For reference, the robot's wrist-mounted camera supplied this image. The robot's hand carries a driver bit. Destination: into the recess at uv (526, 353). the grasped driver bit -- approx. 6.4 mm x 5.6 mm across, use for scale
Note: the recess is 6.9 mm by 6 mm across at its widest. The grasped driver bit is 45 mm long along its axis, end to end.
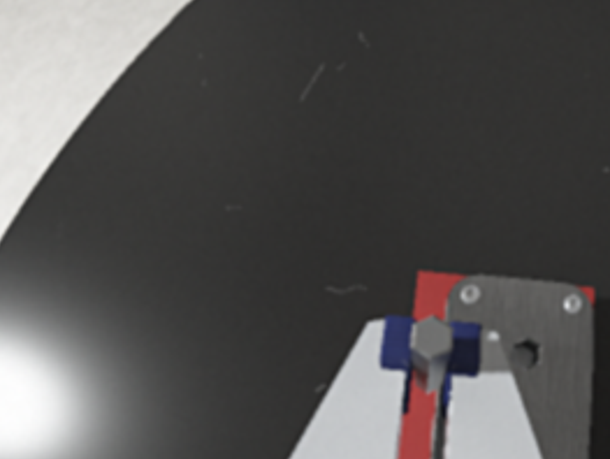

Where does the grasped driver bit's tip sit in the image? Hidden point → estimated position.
(428, 379)
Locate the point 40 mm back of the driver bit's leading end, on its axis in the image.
(431, 344)
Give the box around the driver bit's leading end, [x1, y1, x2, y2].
[415, 366, 441, 393]
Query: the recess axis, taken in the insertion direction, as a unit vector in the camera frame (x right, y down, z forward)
[0.01, 0.33, 0.94]
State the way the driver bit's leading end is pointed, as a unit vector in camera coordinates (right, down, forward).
[0.01, 0.33, 0.94]
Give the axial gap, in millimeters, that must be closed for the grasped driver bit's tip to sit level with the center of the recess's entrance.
0.1 mm
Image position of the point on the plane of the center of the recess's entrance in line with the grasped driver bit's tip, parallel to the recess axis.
(428, 379)
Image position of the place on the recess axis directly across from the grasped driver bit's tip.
(527, 353)
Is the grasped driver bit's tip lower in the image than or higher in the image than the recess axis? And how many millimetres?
lower, 5.8 mm
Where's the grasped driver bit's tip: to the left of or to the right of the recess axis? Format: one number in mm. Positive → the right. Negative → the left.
-22.5
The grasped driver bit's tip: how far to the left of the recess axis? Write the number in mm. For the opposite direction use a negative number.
22.5
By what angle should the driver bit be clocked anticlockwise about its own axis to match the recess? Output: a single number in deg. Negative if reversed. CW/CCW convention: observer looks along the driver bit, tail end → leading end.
-1
